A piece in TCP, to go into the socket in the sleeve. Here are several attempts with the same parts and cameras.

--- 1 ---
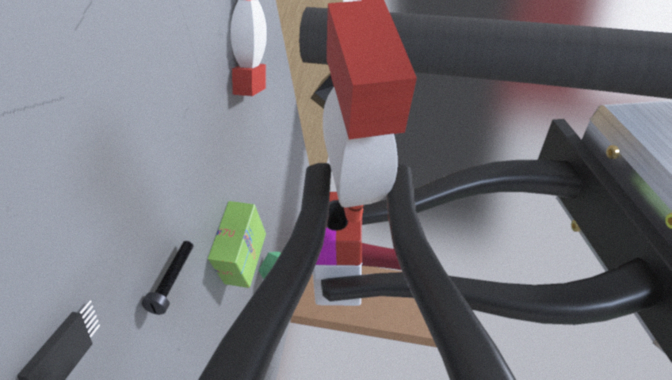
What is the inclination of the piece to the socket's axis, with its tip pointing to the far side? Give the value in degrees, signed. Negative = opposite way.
+13
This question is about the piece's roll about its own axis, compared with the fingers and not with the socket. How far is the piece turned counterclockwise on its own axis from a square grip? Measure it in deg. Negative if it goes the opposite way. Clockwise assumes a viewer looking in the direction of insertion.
+13
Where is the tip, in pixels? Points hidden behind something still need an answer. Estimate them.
[351, 208]
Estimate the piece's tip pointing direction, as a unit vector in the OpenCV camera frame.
[-0.03, 0.57, 0.82]

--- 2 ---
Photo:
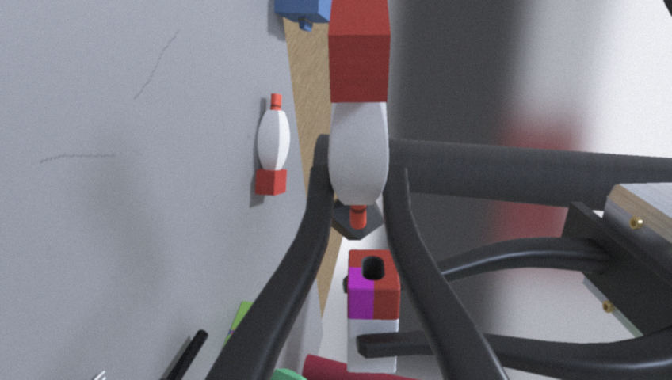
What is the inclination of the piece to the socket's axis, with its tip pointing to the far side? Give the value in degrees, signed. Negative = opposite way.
+17
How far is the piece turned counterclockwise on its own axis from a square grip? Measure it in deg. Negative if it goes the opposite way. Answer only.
0
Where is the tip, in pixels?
[358, 216]
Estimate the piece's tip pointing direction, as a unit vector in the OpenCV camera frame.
[0.03, 0.74, 0.67]

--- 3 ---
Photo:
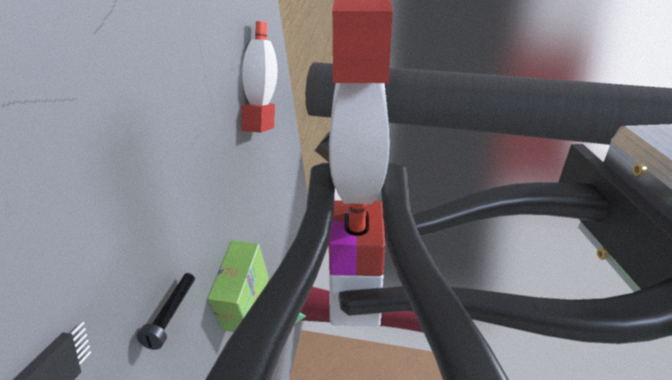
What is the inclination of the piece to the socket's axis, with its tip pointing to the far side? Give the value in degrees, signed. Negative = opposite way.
0
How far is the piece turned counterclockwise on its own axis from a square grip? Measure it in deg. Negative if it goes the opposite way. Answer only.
0
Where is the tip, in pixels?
[357, 220]
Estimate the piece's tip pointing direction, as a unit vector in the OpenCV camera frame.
[0.01, 0.83, 0.56]

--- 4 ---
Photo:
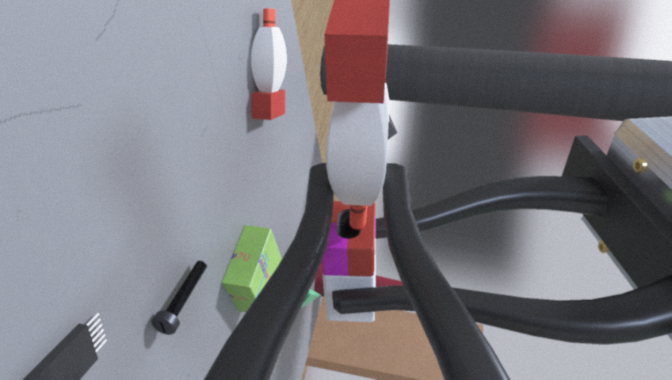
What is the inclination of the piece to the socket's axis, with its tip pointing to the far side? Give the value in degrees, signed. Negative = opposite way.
+5
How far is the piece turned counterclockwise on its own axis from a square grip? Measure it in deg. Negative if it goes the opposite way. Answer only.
-4
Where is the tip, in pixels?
[358, 216]
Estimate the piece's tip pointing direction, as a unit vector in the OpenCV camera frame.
[0.03, 0.74, 0.67]

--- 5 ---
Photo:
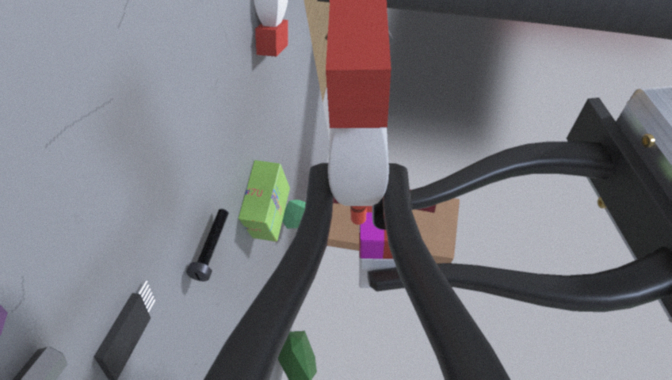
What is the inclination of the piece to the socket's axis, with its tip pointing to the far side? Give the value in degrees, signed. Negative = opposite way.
0
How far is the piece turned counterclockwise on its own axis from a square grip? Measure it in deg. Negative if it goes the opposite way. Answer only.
0
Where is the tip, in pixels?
[358, 210]
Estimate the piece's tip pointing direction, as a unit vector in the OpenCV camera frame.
[0.04, 0.61, 0.79]

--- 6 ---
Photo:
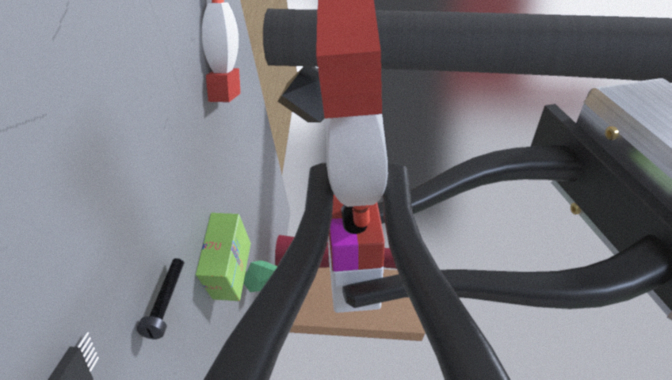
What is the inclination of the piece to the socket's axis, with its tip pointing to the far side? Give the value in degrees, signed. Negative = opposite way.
+5
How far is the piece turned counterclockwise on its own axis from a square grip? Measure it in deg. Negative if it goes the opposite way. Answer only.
+3
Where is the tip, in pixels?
[361, 213]
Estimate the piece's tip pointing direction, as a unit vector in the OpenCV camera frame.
[0.09, 0.67, 0.74]

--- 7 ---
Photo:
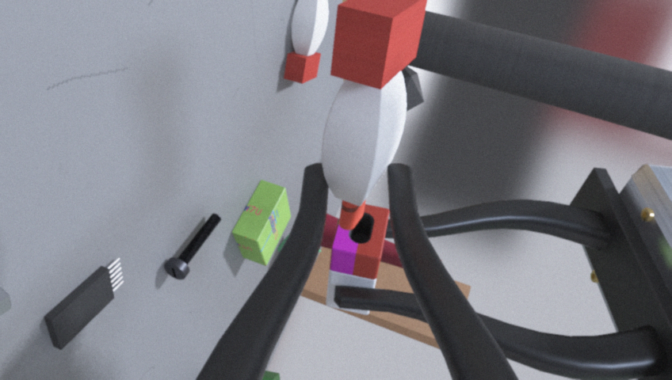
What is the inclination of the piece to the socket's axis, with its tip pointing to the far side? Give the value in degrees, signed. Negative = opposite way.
-10
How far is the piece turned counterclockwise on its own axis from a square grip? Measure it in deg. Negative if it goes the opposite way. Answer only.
-23
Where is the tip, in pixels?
[351, 219]
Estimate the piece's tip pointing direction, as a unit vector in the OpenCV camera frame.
[-0.11, 0.81, 0.58]

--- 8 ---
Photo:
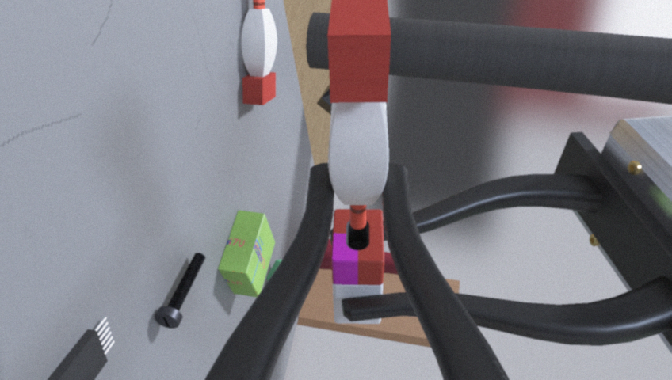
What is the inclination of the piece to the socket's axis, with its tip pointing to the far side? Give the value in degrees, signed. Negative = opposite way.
0
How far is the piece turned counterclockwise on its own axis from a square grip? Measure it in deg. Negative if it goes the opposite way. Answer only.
0
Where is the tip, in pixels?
[358, 216]
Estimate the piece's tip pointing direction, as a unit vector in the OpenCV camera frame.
[0.03, 0.74, 0.67]
